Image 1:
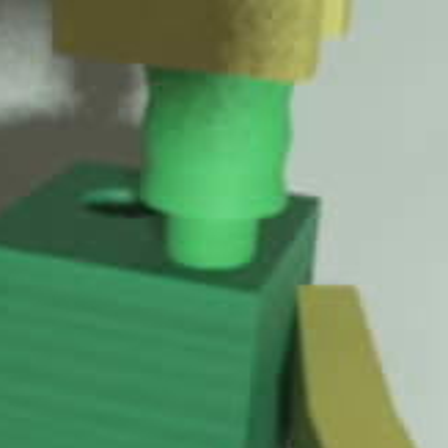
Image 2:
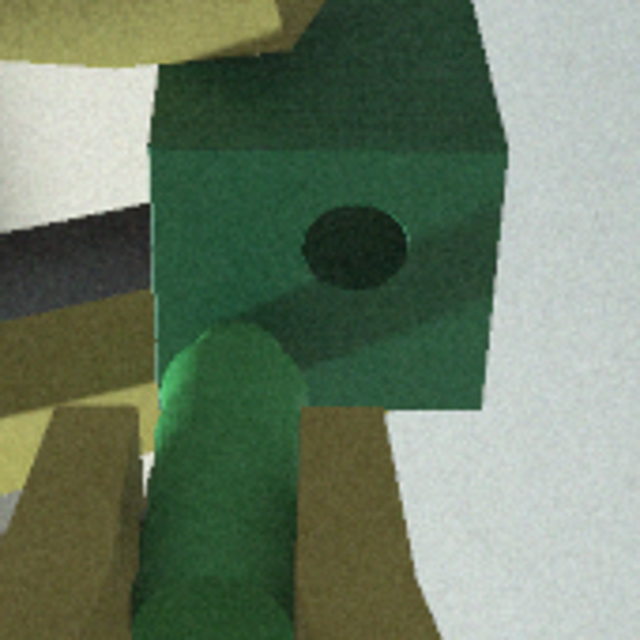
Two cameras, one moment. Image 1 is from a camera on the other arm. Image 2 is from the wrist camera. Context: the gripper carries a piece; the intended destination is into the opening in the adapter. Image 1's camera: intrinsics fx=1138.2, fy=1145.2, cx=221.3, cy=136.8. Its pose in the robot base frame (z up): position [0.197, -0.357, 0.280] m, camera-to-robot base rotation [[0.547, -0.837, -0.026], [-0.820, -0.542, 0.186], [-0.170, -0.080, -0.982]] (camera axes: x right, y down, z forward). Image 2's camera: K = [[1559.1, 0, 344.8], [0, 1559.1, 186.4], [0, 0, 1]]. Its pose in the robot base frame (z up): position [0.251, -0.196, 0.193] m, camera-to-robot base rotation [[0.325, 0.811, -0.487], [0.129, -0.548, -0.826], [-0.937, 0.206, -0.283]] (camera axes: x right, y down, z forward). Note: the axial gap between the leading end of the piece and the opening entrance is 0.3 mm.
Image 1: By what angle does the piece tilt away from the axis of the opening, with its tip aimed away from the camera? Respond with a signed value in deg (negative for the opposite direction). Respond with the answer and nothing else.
1.6
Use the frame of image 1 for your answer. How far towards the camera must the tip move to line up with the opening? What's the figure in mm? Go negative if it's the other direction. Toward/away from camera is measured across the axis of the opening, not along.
-15.0
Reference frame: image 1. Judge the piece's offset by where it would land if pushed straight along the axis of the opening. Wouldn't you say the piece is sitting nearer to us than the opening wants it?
Yes
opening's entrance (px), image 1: [125, 202]
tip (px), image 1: [208, 251]
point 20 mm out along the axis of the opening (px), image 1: [136, 34]
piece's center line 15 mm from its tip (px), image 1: [217, 113]
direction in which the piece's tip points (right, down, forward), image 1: [-0.06, 0.96, 0.28]
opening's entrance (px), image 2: [355, 248]
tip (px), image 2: [237, 358]
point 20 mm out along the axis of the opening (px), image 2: [365, 378]
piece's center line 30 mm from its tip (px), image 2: [218, 573]
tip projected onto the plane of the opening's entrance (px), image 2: [237, 356]
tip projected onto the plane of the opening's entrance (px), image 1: [208, 254]
